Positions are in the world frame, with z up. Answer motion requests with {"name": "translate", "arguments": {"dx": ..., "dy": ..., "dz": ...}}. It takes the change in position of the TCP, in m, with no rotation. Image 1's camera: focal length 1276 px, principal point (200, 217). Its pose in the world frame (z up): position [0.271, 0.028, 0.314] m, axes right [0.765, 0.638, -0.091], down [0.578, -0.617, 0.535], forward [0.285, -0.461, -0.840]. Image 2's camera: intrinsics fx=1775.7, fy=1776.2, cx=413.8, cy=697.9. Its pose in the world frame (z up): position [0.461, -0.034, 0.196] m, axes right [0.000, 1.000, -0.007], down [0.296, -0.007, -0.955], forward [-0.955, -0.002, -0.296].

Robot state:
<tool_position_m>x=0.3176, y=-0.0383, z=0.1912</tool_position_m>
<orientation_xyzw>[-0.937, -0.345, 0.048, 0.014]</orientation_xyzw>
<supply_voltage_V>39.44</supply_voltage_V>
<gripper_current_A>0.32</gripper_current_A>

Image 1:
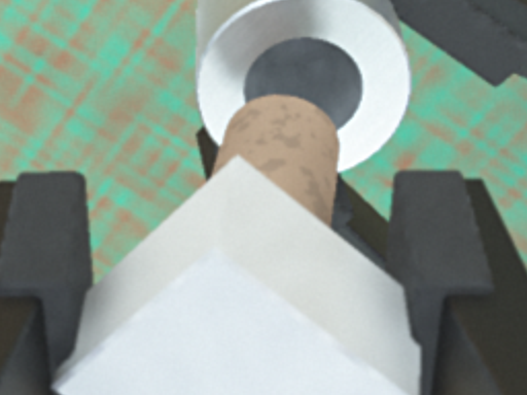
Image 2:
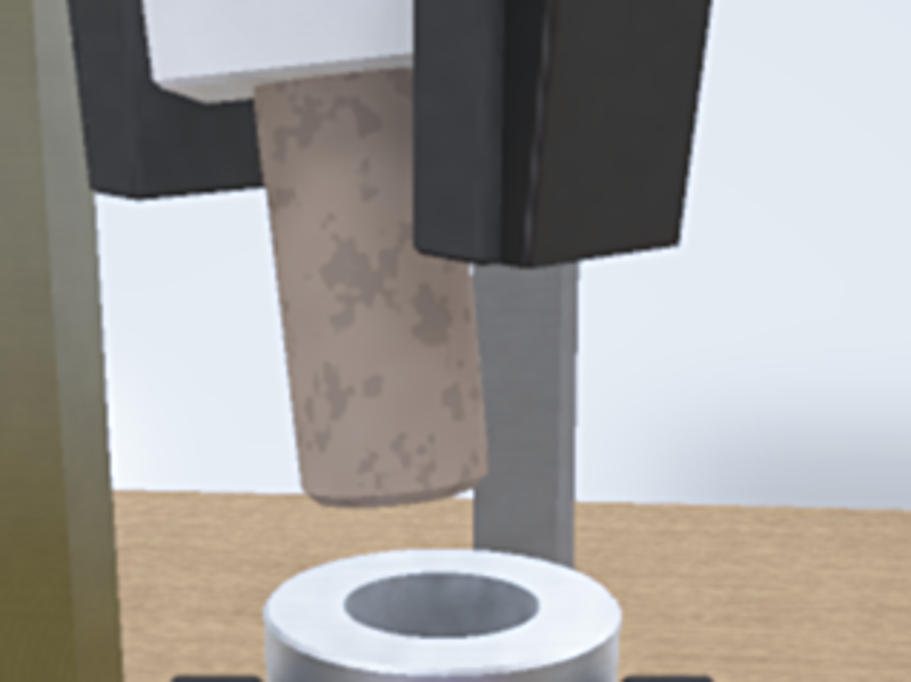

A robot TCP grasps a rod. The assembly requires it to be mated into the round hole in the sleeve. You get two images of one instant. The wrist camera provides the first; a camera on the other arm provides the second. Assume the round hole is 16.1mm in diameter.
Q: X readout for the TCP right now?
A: 0.3176
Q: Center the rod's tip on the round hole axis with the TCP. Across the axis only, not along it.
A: {"name": "translate", "arguments": {"dx": 0.0010, "dy": 0.0037, "dz": -0.0001}}
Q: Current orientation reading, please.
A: [-0.937, -0.345, 0.048, 0.014]
